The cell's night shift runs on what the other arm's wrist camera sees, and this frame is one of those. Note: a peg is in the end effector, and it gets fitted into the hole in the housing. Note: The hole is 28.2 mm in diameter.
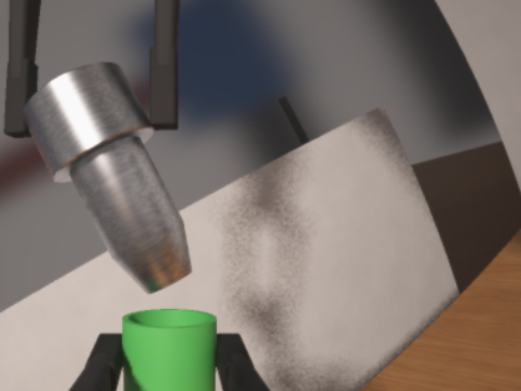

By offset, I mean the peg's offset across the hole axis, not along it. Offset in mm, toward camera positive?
-5.2 mm

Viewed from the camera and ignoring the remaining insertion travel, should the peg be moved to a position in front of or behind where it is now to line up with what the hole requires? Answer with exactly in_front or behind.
in_front

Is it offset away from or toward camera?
Away

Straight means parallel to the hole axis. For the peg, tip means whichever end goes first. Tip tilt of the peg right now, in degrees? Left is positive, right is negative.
-27°

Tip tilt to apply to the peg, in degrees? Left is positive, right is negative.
+27°

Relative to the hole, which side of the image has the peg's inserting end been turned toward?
Right
